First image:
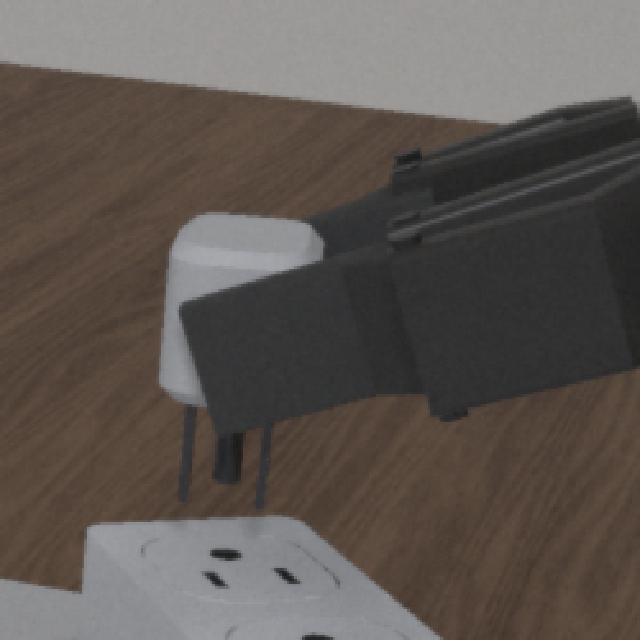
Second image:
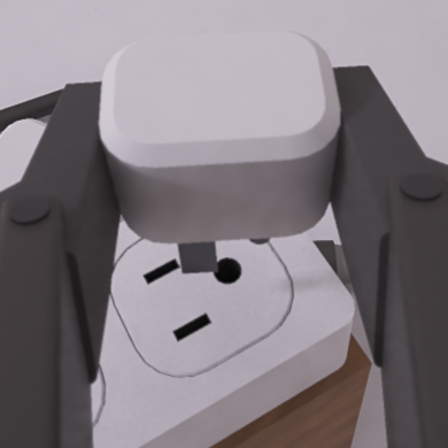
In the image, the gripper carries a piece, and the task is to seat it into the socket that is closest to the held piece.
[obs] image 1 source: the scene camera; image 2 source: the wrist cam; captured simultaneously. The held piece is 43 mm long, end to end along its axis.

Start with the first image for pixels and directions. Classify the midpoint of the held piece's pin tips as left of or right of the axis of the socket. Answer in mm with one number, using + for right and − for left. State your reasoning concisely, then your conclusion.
Tip at (223, 491), socket at (239, 566)
Gap along the axis ≈ 10.8 mm
Pushed straight in, it lands at (217, 552)
Its miss has a component of 23.5 px left
Scale that way ≈ 5.98 px/mm
Offset = 23.5 / 5.98 = 3.9 mm
Answer: -3.9
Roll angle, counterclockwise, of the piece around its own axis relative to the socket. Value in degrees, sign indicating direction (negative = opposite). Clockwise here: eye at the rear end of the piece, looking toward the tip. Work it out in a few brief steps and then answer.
Across its tip, its midline runs from (181, 487) to (266, 495)
Matched to the socket, that would run from (184, 493) to (263, 489)
So it's rolled about 26° clockwise
Answer: -26
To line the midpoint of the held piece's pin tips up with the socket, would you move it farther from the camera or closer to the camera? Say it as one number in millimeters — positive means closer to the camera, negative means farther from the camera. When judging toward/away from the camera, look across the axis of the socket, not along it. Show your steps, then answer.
The first image: tip at (223, 491), socket at (239, 566)
The second image: tip at (226, 236), socket at (200, 285)
Let g be the gap along the axis, d the offset away from the first image's camera, and s the offset to the right in the first image
s ≈ -3.9 mm
In the first image it looks 12.2 mm out along the axis: 0.94 g + 0.34 d = 12.2
In the second image it looks 6.4 mm across the axis (right is positive): 0.99 d - 0.11 s = 6.4
Solving: g = 10.8 mm, d = 6.0 mm
Answer: 6.0
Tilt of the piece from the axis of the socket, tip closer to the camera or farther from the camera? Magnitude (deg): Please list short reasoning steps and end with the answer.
If it were straight, the piece would be seen about 72° from end-on
It's seen about 73° from end-on
Its rear end leans 73 - 72 = 1° farther from the camera, so its tip points closer to the camera
Answer: closer, 1°
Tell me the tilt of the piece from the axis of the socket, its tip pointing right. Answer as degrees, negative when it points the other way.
1
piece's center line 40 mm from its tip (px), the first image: (247, 253)
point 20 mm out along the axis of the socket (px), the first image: (252, 452)
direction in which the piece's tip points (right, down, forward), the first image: [-0.05, 0.91, 0.40]
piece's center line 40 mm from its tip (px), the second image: (218, 98)
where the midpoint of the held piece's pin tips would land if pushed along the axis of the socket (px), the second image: (230, 263)
